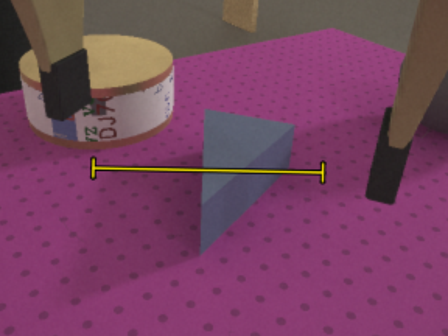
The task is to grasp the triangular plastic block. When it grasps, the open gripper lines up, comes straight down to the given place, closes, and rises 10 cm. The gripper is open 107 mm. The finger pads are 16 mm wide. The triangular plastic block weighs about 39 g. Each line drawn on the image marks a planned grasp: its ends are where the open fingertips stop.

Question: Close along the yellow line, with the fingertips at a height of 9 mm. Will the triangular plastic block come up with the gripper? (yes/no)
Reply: yes
